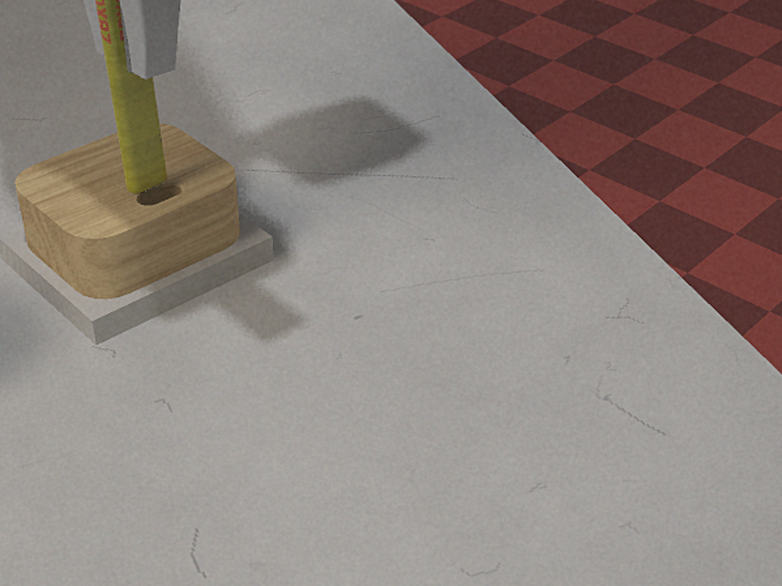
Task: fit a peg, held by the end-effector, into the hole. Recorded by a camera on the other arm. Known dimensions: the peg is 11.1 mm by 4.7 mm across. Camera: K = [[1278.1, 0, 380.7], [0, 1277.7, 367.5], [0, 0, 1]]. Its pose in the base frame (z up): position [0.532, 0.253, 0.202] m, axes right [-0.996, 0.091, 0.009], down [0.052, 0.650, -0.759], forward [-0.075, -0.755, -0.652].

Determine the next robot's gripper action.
Shift the peg 3 mm to the right and 2 mm nearer to the camera. Then guide it straight in.
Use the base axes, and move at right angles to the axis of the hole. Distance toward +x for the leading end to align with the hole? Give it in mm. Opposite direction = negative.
-3
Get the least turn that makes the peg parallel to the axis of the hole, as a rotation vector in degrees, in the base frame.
[2, -1, 0]
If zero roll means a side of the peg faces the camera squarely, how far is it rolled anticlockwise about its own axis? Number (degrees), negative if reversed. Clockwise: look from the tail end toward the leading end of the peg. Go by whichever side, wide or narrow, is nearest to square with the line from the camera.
29
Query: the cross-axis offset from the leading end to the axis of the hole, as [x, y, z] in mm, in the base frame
[-3.1, 1.5, 0.0]
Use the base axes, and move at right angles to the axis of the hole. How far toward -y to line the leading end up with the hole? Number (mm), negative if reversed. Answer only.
-2
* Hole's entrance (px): (160,193)
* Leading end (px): (147,185)
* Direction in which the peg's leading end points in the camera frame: [0.01, 0.74, 0.68]
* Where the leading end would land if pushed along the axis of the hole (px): (148,190)
